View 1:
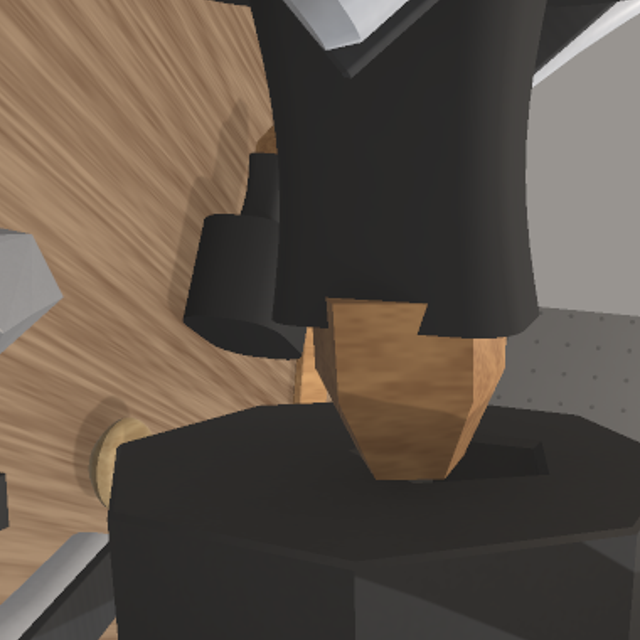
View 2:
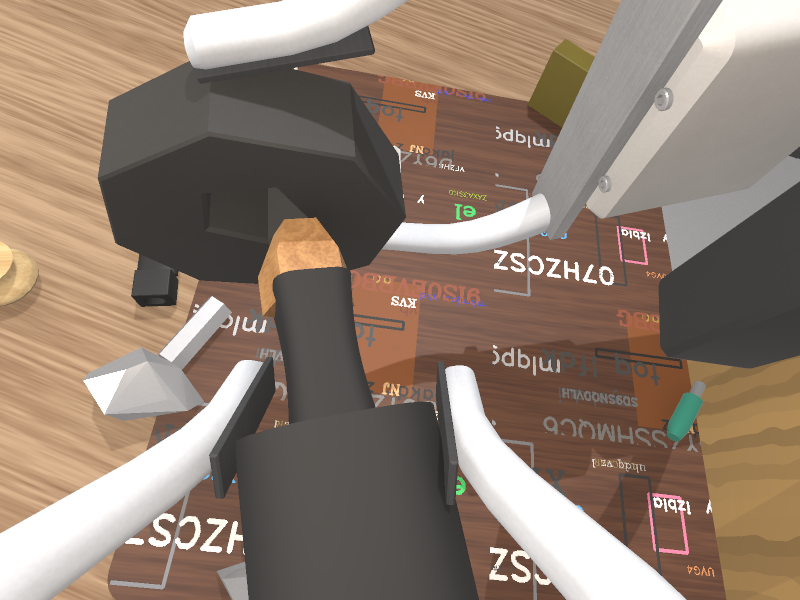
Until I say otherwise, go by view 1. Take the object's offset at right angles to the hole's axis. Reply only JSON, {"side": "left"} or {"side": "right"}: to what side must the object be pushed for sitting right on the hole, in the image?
{"side": "right"}
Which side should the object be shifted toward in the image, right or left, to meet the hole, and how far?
Right, 5 mm
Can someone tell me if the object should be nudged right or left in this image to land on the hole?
It should be nudged right.
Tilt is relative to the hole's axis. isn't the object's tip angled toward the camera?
no
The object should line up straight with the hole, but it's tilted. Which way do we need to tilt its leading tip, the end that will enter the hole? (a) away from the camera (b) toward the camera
b
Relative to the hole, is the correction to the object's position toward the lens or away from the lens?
Away from the lens
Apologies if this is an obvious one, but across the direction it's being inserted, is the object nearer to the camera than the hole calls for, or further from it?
nearer
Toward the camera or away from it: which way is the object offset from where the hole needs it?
Toward
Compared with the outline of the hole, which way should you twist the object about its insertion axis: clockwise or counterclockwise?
Twist it counterclockwise.
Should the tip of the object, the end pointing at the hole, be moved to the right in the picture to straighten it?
No
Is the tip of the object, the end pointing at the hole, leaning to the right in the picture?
Yes
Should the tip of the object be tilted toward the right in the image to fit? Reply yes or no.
no
